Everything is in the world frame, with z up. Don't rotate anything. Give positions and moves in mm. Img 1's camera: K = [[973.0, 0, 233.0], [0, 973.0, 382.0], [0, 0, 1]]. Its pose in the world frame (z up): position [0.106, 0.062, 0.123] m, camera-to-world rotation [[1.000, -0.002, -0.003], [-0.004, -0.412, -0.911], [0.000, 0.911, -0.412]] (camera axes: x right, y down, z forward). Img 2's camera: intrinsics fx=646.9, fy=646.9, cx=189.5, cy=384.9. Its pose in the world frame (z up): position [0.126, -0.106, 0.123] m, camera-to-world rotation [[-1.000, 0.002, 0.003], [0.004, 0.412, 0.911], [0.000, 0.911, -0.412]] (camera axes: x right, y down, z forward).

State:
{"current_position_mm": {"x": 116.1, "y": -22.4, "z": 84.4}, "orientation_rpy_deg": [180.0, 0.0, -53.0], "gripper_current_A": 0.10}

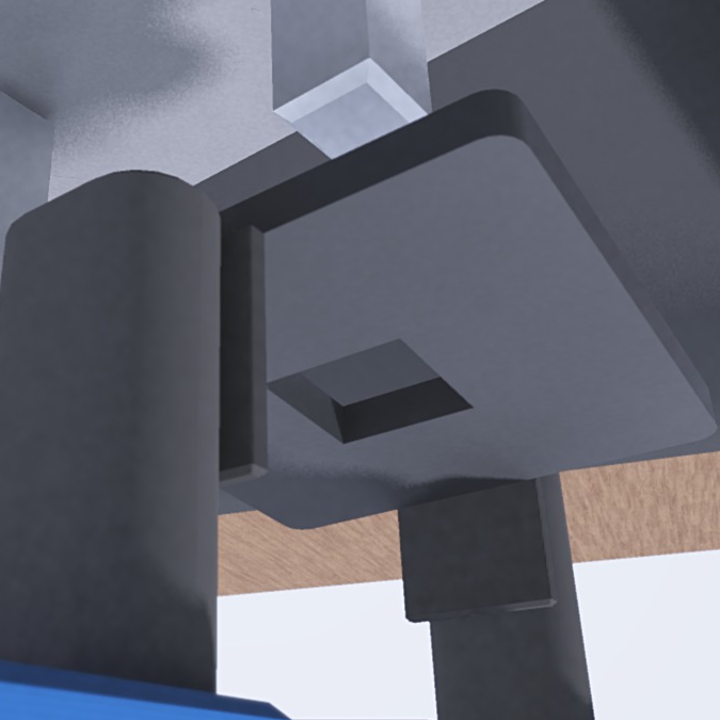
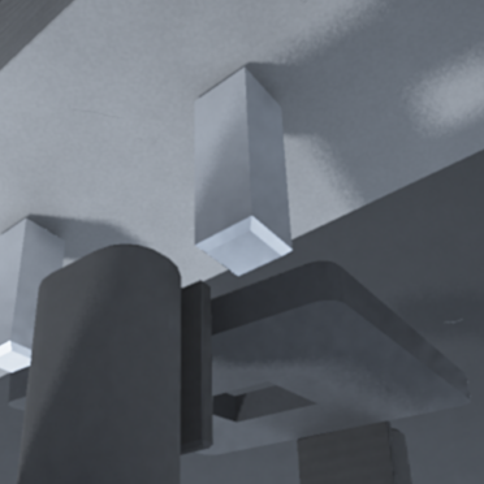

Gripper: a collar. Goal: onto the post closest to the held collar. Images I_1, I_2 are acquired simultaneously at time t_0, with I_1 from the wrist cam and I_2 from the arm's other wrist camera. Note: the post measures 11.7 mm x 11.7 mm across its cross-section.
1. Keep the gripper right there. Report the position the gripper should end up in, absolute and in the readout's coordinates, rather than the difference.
{"x": 116.1, "y": -22.4, "z": 84.4}
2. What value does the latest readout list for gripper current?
0.10 A
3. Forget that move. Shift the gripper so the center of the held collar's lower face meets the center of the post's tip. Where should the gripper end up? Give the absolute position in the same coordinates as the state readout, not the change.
{"x": 115.6, "y": -18.6, "z": 60.4}
